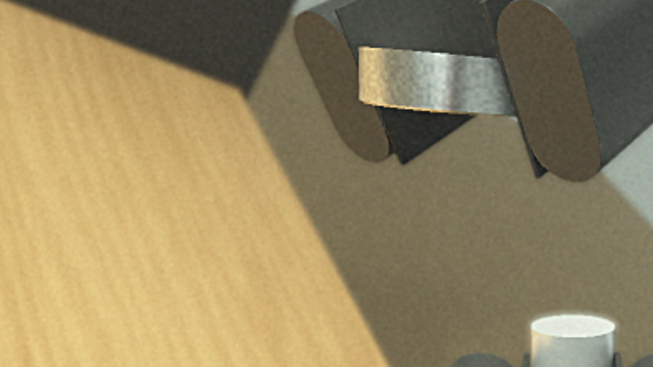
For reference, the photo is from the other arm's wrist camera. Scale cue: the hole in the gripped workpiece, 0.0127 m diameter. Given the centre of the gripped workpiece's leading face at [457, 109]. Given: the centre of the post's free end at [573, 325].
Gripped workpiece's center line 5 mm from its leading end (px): [458, 72]
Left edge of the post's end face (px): [530, 325]
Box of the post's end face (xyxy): [531, 314, 615, 337]
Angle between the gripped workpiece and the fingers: 64°
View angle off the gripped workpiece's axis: 88°
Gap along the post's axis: 28.3 mm
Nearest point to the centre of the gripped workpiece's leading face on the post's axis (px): [574, 114]
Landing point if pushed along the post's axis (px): [464, 301]
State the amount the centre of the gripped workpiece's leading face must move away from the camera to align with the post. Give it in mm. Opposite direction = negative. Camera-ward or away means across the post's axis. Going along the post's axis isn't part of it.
-14.6
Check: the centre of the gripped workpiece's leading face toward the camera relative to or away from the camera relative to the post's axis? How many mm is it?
Away, 14.6 mm
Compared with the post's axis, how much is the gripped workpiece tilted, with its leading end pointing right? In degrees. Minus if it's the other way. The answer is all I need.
-3
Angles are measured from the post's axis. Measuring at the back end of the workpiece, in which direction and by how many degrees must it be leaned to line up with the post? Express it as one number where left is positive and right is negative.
+3°
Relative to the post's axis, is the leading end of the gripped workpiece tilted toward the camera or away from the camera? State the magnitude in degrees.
Away, 2°
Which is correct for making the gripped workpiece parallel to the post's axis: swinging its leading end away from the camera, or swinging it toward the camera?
Toward
